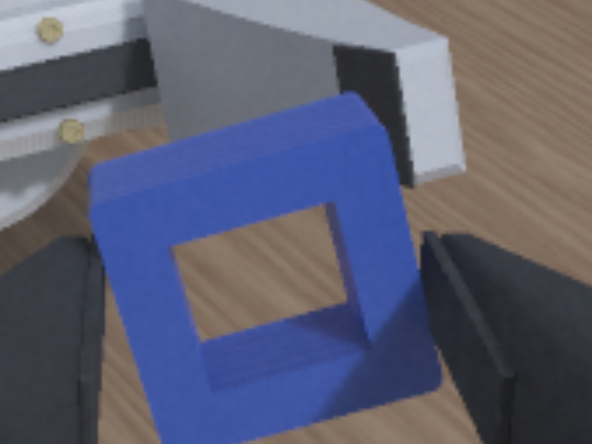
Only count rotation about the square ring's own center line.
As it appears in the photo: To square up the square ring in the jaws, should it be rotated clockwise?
Yes

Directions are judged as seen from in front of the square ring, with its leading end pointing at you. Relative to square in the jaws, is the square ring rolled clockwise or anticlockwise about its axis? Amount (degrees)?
15° clockwise
